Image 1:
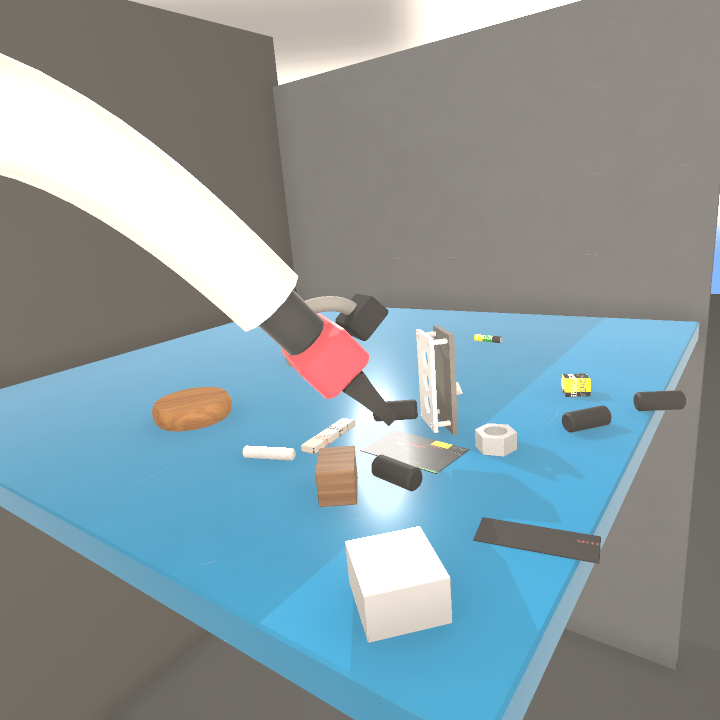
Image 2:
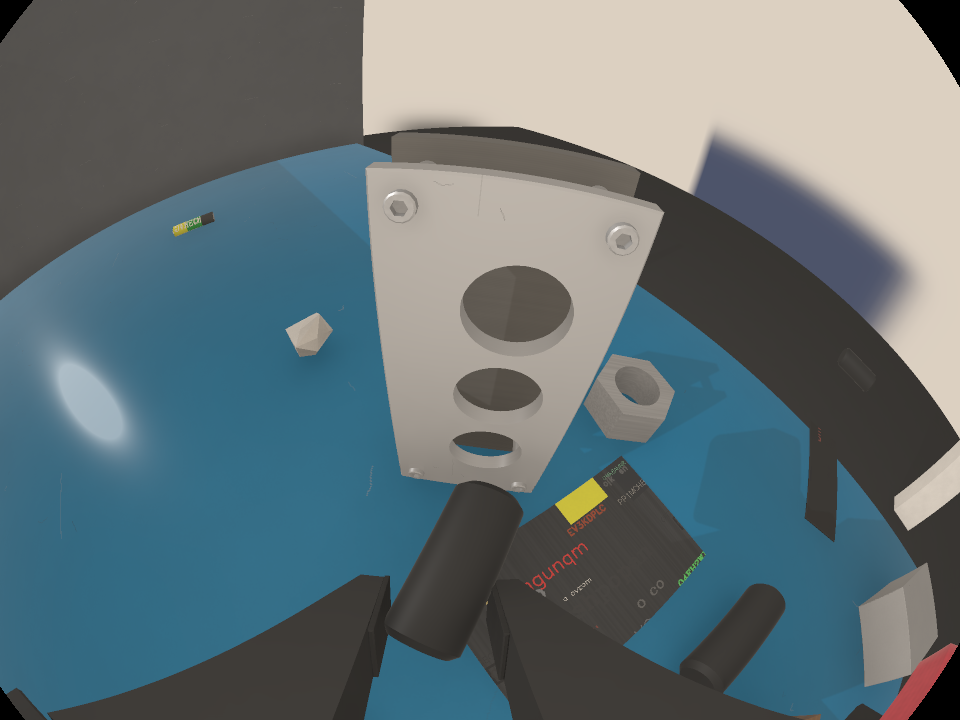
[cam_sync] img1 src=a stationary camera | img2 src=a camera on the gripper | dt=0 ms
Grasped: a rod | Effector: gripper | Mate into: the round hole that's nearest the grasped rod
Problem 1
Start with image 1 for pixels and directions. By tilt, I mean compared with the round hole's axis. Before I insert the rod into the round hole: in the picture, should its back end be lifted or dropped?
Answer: Dropped
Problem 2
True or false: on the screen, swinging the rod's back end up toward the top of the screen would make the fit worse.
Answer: True
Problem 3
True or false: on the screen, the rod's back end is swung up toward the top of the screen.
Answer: True
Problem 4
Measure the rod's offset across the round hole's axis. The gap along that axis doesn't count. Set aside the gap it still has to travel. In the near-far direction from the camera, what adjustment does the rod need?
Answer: Move it farther from the camera.
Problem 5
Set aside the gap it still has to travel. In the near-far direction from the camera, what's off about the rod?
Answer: It's too near the camera.
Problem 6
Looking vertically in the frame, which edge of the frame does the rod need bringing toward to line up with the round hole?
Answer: The top edge
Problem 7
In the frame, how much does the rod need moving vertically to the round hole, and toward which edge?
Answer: 4.4 mm, toward the top edge
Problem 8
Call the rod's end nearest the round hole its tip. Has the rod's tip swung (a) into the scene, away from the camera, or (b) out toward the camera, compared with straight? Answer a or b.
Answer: b
